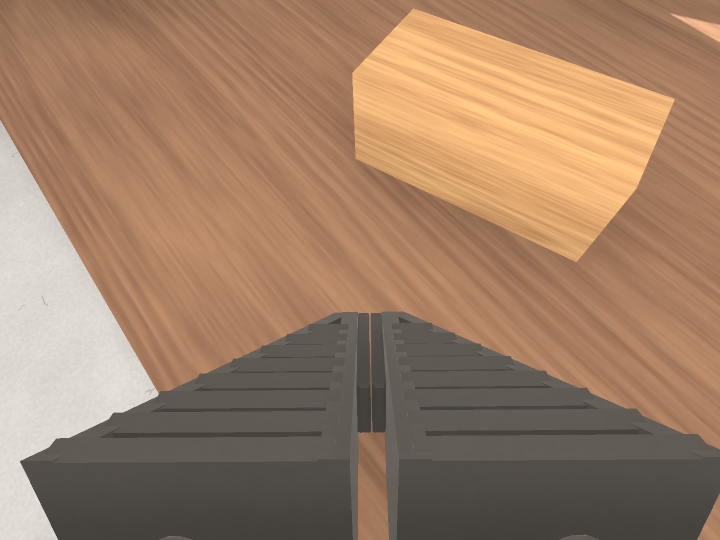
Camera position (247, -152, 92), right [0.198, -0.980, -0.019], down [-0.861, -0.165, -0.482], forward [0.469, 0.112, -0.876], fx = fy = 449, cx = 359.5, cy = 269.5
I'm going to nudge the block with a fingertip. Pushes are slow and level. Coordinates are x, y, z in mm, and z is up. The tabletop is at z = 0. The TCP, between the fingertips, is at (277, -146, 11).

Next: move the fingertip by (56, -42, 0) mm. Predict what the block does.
It slides, and turns counterclockwise by about 40° (seen from above).

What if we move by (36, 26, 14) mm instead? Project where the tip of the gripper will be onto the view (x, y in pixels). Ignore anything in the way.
(280, 128)

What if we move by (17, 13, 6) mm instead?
(322, 234)
